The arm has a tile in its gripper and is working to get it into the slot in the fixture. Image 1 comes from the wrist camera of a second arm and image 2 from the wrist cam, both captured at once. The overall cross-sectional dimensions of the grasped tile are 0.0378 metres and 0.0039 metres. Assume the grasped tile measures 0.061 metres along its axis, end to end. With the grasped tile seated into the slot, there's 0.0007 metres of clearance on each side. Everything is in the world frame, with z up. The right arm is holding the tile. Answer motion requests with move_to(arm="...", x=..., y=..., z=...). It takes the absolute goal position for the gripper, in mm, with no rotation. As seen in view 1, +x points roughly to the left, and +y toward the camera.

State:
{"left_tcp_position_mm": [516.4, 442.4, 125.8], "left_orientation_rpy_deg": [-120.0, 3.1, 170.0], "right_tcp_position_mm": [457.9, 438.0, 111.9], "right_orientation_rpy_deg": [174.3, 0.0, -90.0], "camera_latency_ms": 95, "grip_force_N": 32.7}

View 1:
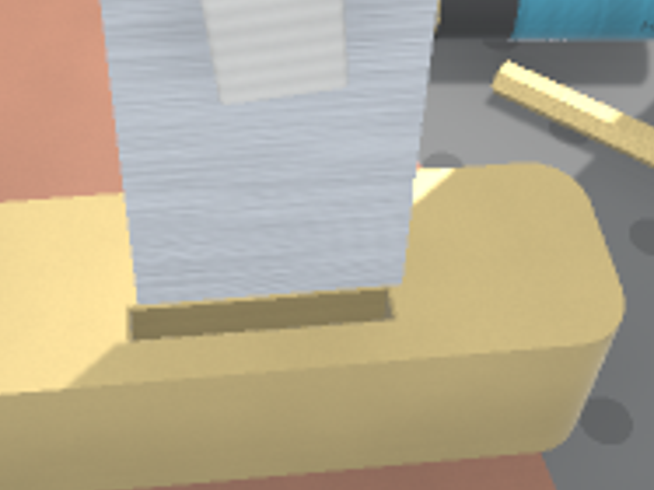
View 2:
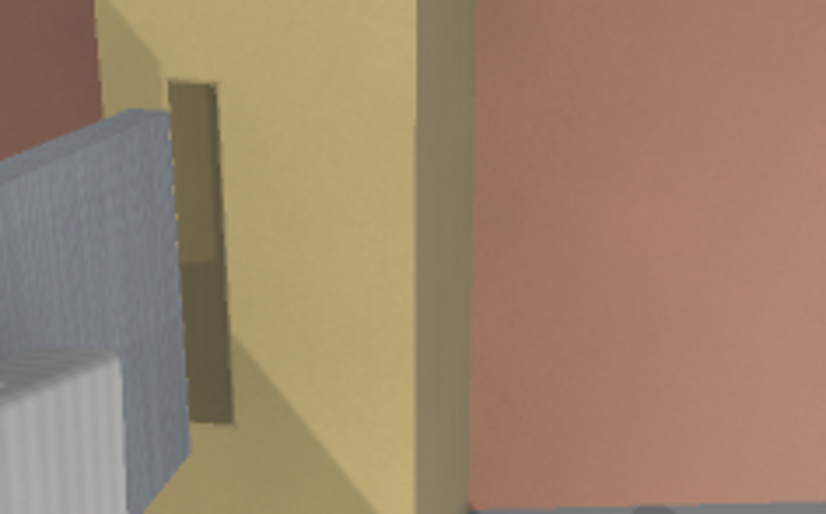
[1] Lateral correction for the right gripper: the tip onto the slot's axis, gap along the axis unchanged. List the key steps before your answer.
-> Now at [457.9, 438.0, 111.9]
Move by [1.1, -1.0, 0.0]
x: 457.9 + 1.1 = 459.0
y: 438.0 - 1.0 = 437.0
z: 111.9 + 0.0 = 111.9
So: move_to(arm="right", x=459.0, y=437.0, z=111.9)
